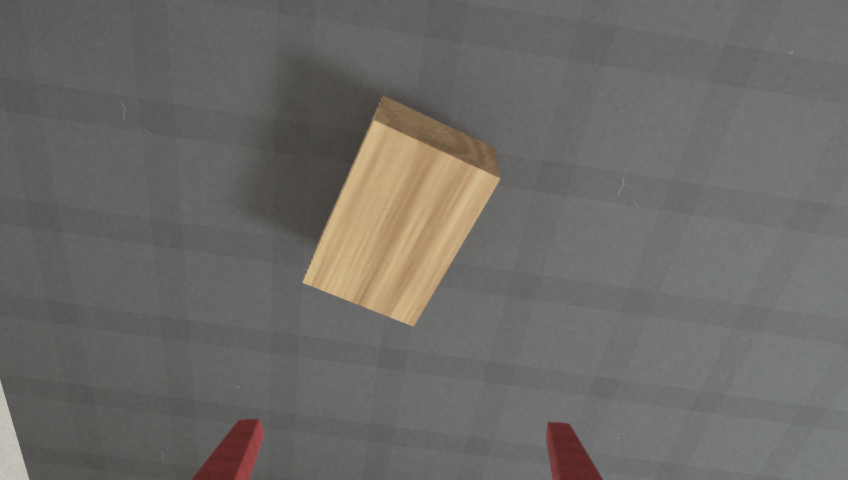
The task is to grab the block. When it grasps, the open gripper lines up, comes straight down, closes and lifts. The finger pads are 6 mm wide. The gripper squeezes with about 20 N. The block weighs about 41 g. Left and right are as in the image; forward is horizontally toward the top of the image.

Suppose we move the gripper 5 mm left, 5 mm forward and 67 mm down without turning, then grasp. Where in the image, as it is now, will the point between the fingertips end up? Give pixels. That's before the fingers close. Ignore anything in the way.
(402, 247)

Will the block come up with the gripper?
No.

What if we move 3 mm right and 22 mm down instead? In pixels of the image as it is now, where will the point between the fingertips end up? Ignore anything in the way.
(423, 359)

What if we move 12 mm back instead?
(403, 467)

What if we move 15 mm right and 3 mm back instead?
(473, 439)

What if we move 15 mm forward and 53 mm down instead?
(414, 241)
